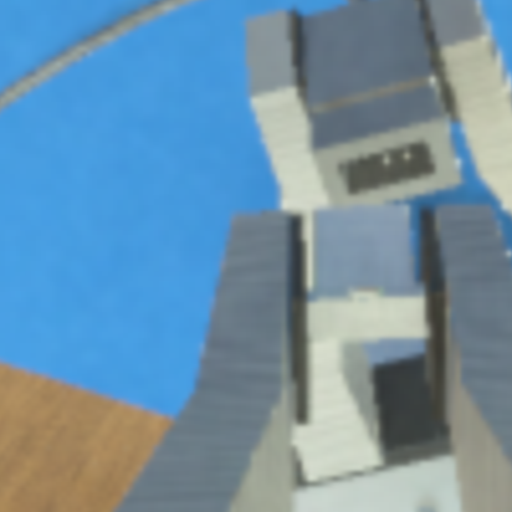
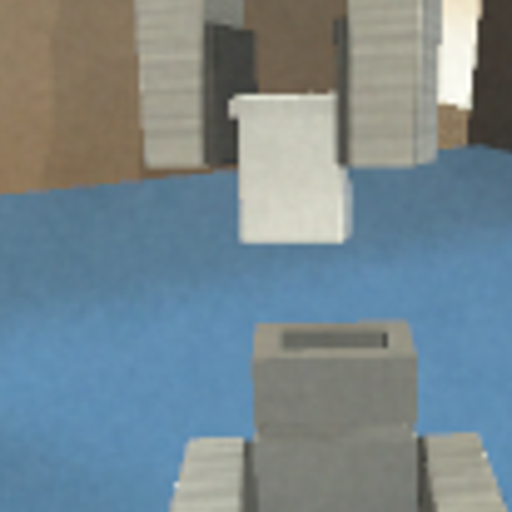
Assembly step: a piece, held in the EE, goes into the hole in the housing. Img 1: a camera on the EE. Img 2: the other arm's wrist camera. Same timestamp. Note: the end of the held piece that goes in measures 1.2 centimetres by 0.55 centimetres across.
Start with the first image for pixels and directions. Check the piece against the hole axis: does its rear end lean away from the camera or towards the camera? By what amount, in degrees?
Towards, 4 degrees

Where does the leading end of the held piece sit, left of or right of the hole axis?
Left

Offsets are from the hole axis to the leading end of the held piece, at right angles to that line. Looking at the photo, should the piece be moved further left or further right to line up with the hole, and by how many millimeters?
Further right, 4.2 mm

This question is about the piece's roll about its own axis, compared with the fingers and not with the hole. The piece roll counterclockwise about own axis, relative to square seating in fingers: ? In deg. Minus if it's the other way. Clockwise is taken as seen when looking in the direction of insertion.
2

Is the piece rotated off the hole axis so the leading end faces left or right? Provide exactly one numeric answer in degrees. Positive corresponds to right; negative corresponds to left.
2

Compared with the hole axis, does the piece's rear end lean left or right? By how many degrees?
Left, 2 degrees

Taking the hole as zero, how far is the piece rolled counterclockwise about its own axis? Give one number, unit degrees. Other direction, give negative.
-12
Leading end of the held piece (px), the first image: [361, 221]
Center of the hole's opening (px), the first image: [387, 168]
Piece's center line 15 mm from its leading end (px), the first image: [365, 308]
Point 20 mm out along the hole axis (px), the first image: [402, 280]
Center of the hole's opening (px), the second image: [332, 339]
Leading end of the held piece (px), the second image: [297, 239]
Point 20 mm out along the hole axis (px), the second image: [329, 167]
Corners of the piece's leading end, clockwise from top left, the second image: [240, 244], [252, 234], [352, 234], [343, 244]
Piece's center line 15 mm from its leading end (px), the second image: [291, 110]
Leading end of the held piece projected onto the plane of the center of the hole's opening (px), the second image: [299, 333]
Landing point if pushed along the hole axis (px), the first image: [354, 162]
